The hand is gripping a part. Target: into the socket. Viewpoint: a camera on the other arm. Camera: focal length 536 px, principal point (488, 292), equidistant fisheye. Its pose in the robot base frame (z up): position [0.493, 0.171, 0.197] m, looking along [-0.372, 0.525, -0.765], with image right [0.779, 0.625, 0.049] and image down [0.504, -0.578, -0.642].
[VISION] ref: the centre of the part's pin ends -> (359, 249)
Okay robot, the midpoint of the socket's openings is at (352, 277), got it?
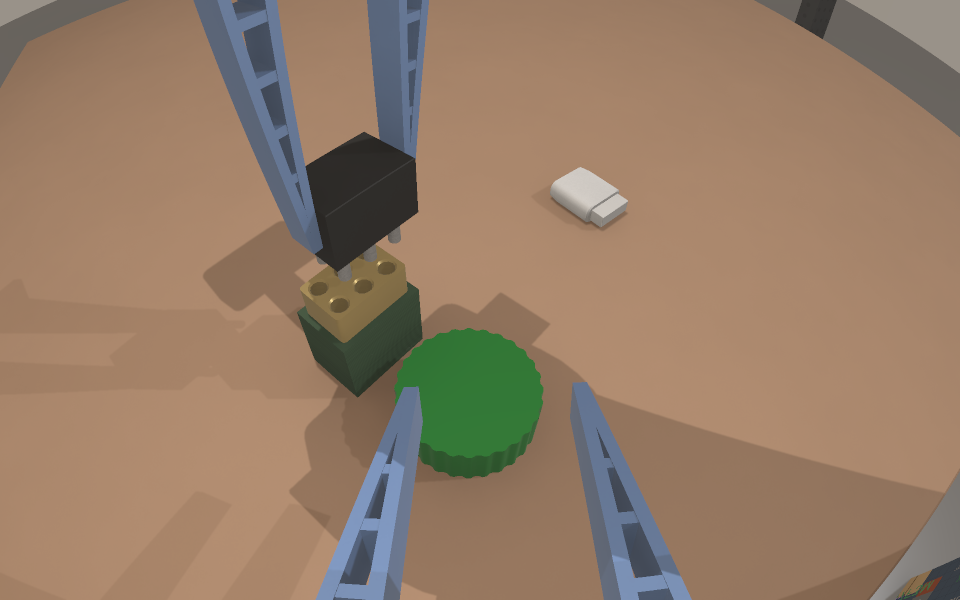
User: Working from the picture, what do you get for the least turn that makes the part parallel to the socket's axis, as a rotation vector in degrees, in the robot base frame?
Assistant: [0, 0, 0]
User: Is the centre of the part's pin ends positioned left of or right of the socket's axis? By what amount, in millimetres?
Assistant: 4.5 mm right
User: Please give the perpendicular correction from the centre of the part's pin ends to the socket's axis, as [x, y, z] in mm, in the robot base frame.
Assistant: [-1.8, -4.1, 0.0]
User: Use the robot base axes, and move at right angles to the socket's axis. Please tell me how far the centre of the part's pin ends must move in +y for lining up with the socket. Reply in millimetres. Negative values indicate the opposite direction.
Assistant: -4.1
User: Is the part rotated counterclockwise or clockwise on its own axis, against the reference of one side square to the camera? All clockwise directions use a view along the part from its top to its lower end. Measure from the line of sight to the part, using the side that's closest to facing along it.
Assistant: counterclockwise
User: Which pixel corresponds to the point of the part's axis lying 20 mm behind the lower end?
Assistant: (352, 207)
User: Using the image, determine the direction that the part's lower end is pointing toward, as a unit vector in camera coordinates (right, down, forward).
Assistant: [-0.05, 0.64, 0.77]
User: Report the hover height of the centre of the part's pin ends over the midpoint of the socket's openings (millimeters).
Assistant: 12.8
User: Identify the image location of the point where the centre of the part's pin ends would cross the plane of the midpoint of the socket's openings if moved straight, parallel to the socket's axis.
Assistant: (363, 273)
